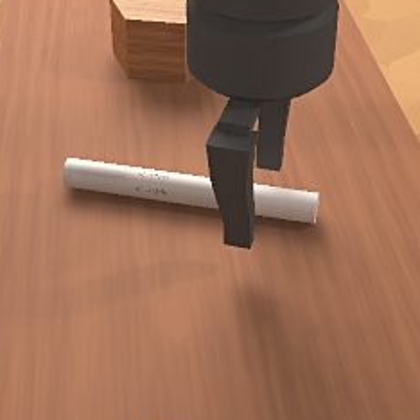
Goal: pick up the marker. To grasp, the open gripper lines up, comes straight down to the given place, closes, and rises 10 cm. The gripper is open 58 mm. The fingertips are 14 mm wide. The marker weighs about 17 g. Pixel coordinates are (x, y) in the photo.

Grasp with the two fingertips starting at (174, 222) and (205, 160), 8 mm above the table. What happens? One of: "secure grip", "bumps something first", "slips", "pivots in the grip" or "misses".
secure grip
